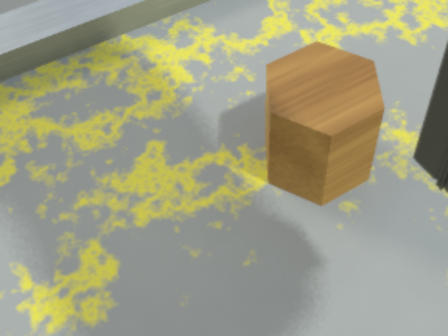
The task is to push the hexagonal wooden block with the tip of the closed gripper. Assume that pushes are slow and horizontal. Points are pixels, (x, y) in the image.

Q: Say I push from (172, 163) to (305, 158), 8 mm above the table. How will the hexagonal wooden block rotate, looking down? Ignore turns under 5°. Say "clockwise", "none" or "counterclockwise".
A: counterclockwise
